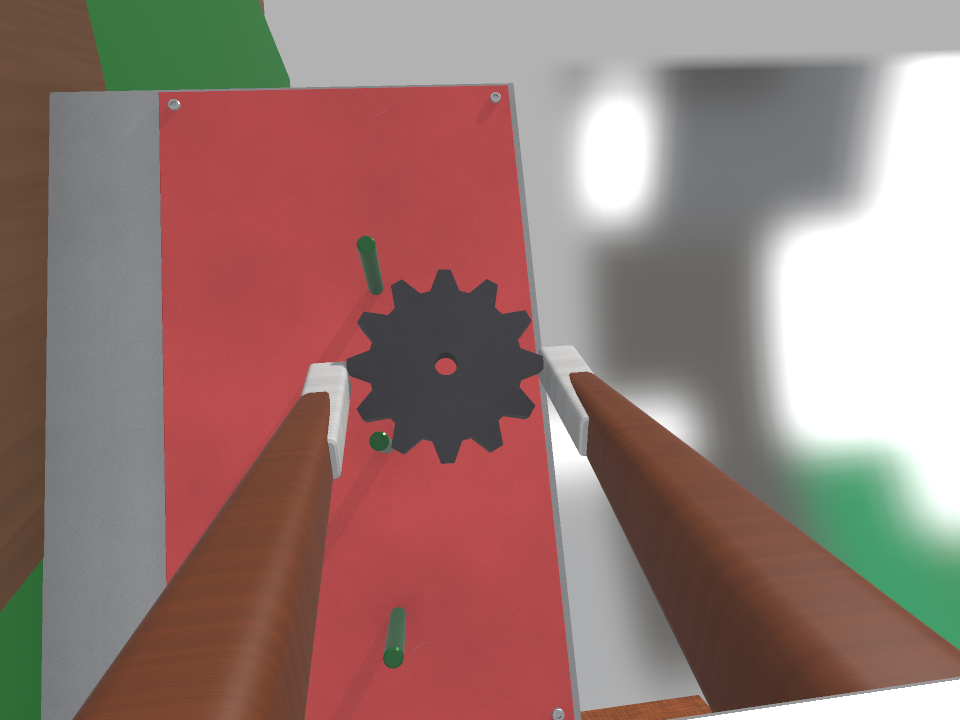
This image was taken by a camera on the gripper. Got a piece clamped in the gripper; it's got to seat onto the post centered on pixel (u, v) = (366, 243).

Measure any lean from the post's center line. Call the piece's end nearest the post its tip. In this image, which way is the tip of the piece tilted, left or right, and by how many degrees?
Right, 2 degrees
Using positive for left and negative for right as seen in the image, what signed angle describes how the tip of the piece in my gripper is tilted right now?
-2°
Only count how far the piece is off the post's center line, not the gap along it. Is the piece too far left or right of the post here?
right
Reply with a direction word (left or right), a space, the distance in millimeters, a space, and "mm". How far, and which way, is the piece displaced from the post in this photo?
right 22 mm
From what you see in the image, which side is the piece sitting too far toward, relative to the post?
The right
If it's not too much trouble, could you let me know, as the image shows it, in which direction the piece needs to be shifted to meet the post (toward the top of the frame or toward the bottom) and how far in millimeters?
Toward the top of the frame, 38 mm
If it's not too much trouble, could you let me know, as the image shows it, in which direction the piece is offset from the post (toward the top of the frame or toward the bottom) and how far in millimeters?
Toward the bottom of the frame, 38 mm
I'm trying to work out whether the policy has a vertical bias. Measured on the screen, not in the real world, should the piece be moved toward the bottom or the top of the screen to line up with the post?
Top
